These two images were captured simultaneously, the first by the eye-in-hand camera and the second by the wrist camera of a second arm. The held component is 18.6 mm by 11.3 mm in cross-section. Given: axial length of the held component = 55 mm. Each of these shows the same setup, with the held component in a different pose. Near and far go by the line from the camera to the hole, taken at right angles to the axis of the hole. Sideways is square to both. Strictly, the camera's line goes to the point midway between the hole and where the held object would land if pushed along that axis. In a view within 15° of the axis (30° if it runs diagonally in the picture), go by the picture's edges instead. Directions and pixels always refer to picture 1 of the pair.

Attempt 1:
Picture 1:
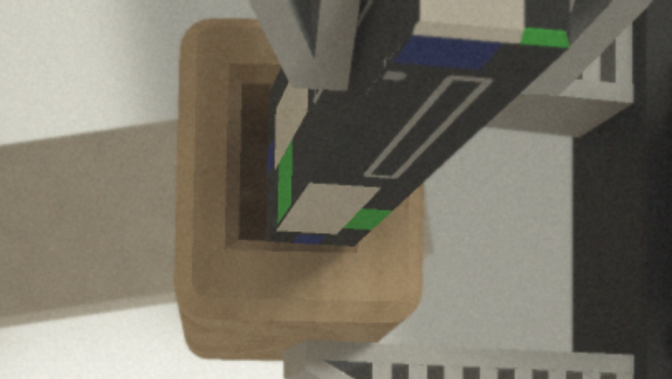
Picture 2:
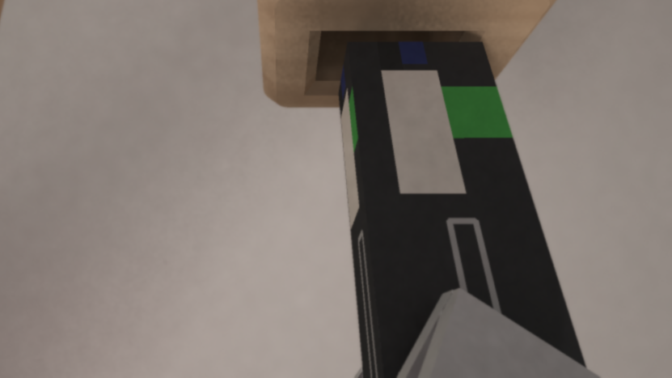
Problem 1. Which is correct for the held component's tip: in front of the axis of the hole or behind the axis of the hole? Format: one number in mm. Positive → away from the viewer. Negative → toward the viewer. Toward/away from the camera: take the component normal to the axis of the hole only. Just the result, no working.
-2
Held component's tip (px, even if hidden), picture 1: (310, 172)

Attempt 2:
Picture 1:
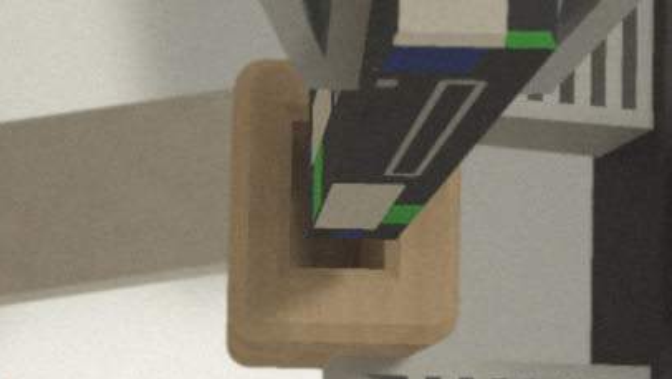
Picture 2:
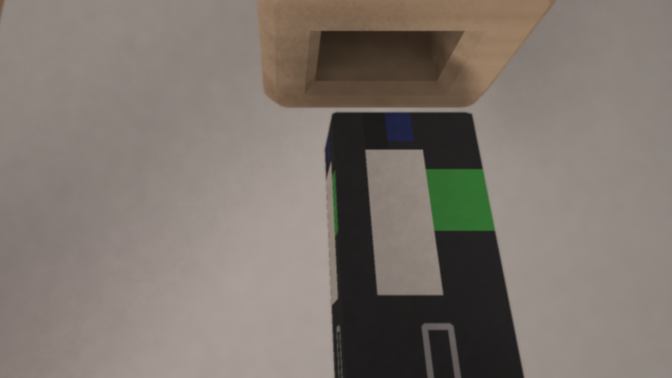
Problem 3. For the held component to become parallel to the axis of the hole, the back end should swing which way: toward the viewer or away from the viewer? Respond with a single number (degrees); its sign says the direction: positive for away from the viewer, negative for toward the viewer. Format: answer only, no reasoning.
0
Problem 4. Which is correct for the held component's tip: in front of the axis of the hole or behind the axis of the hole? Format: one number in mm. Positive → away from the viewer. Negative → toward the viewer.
0
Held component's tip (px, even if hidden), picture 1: (351, 166)

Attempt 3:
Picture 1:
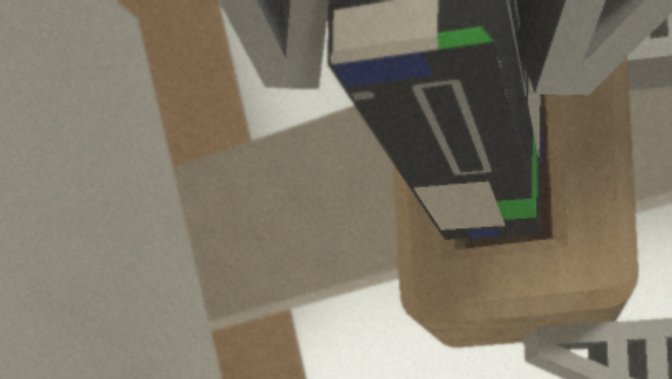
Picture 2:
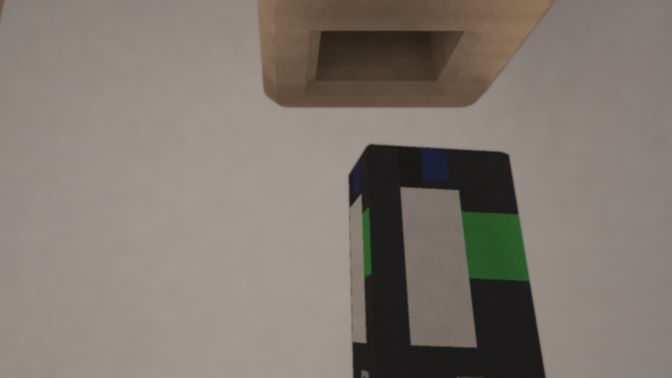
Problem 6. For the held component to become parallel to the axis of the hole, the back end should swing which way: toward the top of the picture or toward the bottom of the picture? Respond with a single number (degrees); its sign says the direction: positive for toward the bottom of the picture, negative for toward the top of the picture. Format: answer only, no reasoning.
2
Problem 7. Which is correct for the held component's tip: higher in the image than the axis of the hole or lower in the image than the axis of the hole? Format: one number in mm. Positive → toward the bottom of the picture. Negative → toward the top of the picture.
4
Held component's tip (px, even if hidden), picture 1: (493, 162)

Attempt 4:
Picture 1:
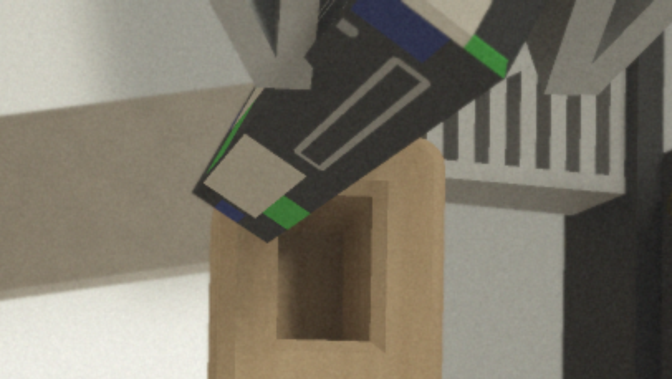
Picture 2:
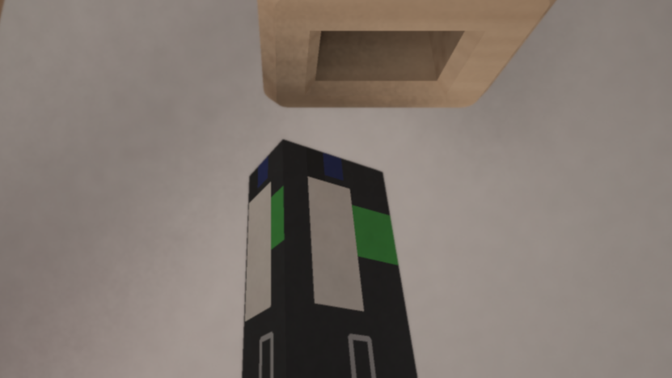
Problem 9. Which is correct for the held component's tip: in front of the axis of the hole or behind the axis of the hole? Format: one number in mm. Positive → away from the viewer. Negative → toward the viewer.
5
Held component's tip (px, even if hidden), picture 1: (264, 157)

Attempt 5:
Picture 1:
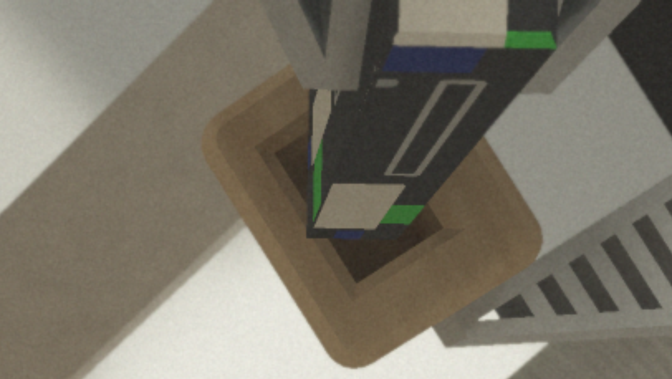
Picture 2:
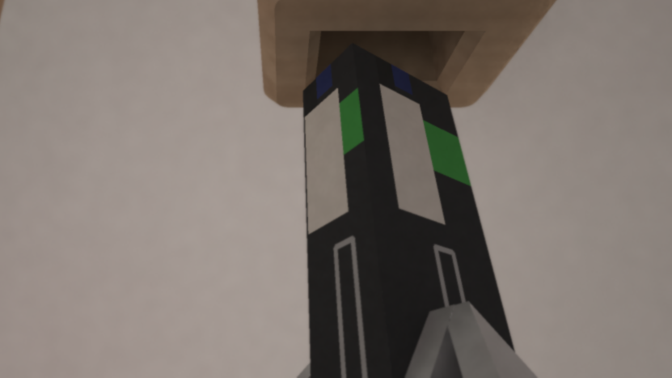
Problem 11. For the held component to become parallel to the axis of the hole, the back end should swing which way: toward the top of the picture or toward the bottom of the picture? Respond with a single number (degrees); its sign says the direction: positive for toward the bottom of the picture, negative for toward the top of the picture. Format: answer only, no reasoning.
5
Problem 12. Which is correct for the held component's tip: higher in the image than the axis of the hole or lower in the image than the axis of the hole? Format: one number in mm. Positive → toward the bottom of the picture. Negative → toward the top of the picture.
-2
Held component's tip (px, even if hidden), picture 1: (351, 166)
